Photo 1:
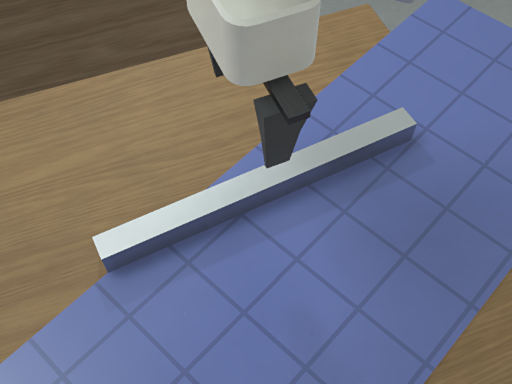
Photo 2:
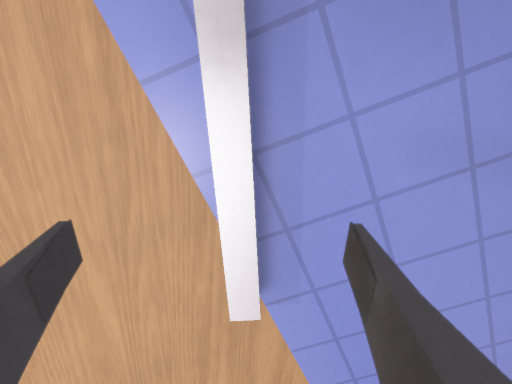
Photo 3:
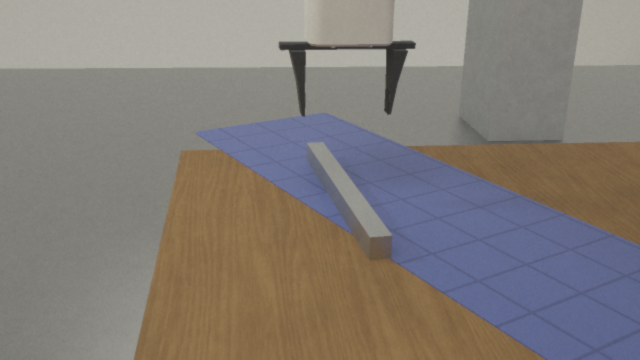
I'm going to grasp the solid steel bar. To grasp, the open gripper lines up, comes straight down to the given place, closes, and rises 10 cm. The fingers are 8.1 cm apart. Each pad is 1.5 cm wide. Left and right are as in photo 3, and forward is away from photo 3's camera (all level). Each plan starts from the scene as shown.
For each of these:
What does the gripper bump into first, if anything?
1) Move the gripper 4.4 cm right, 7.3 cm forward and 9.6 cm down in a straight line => The solid steel bar
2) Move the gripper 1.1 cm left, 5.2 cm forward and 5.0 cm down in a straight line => Nothing
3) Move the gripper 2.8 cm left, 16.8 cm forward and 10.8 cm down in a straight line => The table
